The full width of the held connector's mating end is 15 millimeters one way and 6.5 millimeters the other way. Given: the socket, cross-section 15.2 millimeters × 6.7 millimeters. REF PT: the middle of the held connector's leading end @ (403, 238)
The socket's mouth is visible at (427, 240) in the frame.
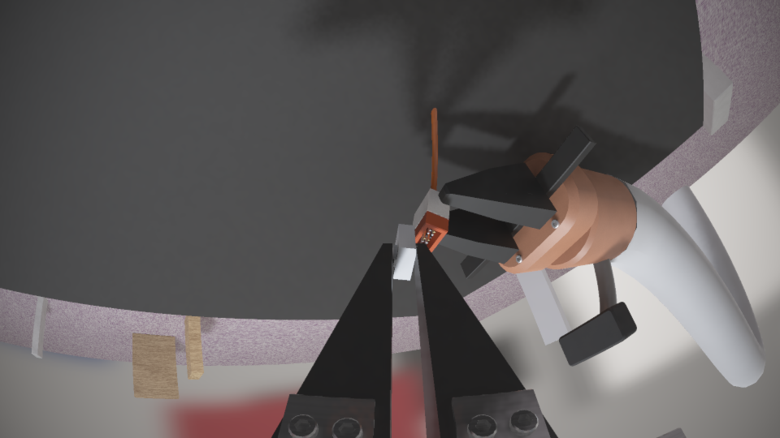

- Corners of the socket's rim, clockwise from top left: (427, 227), (441, 233), (426, 252), (413, 247)
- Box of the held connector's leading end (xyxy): [393, 223, 414, 252]
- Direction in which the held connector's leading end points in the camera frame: [0.01, -0.55, 0.83]
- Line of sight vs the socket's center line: 48°
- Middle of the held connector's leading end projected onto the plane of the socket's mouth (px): (404, 232)

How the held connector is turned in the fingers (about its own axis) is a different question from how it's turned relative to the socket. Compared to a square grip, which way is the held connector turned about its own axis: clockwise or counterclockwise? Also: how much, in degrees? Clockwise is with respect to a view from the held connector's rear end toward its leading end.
Clockwise, 8°

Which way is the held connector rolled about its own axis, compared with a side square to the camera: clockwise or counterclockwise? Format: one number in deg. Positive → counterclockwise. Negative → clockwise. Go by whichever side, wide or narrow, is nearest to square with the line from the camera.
-11

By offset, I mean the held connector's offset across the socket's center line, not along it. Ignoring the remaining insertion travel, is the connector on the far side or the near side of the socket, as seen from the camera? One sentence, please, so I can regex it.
It is on the near side.

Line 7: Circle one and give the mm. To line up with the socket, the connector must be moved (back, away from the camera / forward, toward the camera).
Back, away from the camera, 2 mm

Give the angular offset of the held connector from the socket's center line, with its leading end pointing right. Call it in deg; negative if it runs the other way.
-9

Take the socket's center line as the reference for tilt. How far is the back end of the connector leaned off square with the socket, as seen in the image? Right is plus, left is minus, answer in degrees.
9°

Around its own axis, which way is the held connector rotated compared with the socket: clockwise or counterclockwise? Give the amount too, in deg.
Counterclockwise, 14°

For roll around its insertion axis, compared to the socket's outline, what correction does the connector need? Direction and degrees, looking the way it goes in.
Clockwise 14°

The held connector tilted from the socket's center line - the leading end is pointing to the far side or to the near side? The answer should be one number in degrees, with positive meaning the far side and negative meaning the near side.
12
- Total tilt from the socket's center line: 15°
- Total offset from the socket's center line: 11 mm
